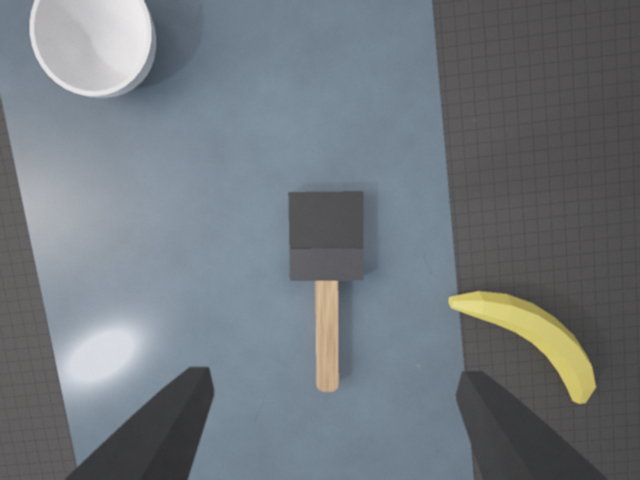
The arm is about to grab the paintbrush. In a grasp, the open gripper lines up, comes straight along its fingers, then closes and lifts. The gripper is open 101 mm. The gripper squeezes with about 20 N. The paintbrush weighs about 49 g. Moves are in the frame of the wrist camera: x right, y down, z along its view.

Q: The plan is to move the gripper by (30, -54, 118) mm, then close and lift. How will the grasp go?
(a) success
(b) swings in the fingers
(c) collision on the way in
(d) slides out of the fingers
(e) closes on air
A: c

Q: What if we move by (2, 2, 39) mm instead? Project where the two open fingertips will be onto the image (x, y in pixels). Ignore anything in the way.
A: (240, 349) and (427, 352)

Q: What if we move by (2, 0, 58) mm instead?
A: (250, 334) and (417, 336)

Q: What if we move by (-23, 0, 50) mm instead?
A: (204, 338) and (378, 341)

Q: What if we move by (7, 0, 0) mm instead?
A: (229, 378) and (476, 383)

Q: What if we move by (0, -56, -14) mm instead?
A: (198, 244) and (477, 245)

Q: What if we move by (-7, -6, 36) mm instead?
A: (223, 335) and (412, 338)

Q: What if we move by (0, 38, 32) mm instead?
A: (234, 423) and (429, 427)

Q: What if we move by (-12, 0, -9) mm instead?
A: (171, 390) and (437, 395)
